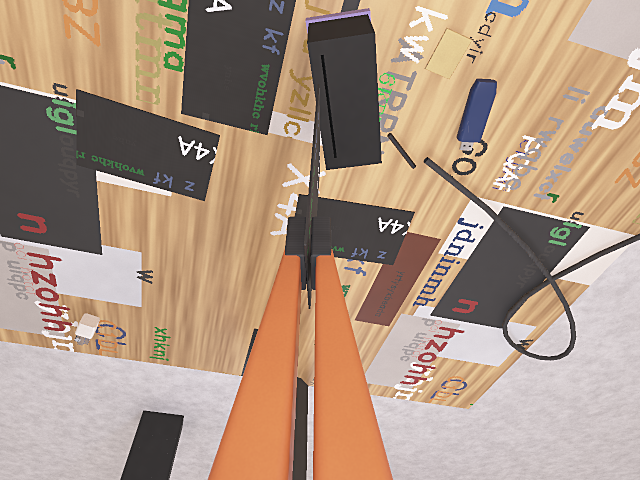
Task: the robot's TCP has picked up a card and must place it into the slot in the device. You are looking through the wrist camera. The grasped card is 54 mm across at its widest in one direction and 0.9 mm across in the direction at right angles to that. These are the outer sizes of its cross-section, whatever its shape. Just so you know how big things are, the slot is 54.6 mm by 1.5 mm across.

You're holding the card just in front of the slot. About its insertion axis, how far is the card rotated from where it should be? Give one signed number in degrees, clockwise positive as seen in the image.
+8°
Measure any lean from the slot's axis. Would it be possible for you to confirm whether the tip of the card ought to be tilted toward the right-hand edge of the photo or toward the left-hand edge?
It ought to be tilted toward the left-hand edge.
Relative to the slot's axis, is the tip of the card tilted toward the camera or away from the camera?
toward
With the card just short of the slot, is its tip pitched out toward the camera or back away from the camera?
Out toward the camera
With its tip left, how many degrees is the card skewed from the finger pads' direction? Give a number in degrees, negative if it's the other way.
-3
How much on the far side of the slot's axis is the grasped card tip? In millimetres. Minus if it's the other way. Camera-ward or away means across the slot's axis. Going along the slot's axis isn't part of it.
6.3
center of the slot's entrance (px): [329, 110]
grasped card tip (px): [319, 129]
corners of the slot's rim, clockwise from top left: [320, 57], [324, 56], [336, 156], [334, 156]
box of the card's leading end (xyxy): [317, 86, 320, 164]
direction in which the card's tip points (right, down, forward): [0.05, -0.84, 0.54]
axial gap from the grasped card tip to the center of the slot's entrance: 8.1 mm
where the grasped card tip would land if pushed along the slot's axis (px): [319, 122]
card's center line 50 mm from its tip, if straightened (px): [319, 182]
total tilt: 17 degrees
